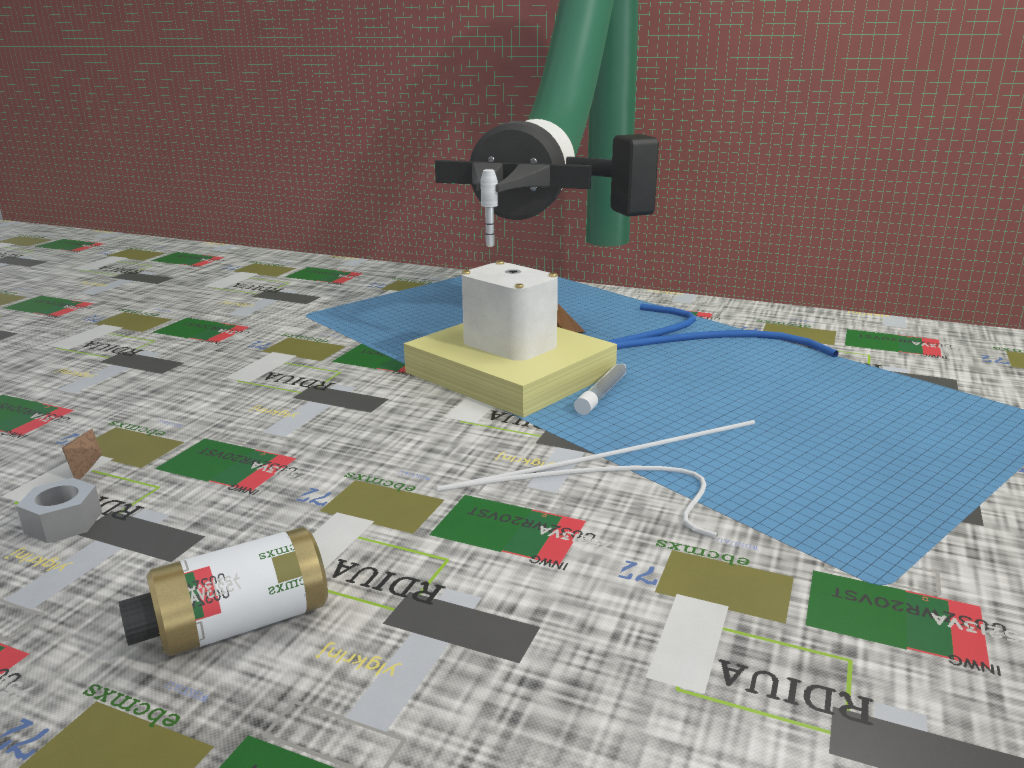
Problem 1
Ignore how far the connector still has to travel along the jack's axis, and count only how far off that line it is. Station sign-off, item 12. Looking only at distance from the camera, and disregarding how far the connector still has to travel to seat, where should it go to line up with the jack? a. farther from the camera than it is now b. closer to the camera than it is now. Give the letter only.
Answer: b

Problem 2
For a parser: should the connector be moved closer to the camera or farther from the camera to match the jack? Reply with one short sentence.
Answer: It should be moved closer to the camera.

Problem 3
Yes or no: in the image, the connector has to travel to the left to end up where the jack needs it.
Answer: No

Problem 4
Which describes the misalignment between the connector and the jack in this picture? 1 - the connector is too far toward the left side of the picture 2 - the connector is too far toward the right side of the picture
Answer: 1

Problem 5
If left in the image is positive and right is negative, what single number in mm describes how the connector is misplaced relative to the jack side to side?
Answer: +16.5 mm
